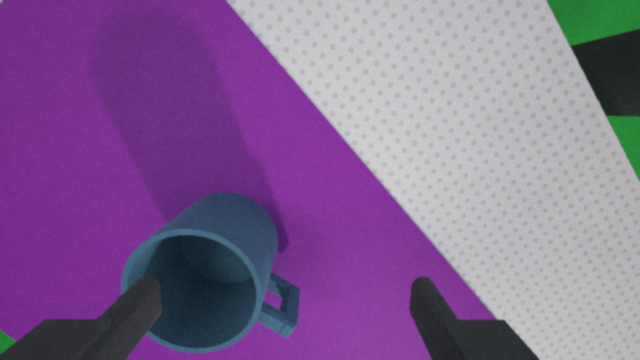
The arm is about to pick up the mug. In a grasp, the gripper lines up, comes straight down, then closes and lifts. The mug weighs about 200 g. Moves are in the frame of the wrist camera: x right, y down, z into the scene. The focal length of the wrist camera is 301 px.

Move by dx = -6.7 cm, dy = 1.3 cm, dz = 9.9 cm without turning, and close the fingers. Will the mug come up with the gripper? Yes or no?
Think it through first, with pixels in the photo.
Open fingertips: [140, 261] and [274, 262]
Their height above the table: 3.9 cm
Way in: clear.
The fingers overlap it by 3.7 cm from their tips.
Width at the pads: 8.1 cm
Once gripped, the pads press on it head-on.
Weight: about 200 g
Center of mass: [223, 261], 0.5 cm horizontally from the middle of where it's gripped
The pads can hold that.
Answer: Yes

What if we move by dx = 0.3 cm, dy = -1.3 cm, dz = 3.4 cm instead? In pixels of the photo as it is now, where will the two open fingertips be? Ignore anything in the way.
[202, 244] and [395, 245]

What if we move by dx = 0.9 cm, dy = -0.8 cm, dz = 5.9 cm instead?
[231, 243] and [395, 244]

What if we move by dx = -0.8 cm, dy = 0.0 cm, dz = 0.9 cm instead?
[152, 288] and [384, 289]

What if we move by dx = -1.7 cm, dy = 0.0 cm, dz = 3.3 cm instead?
[162, 270] and [356, 271]
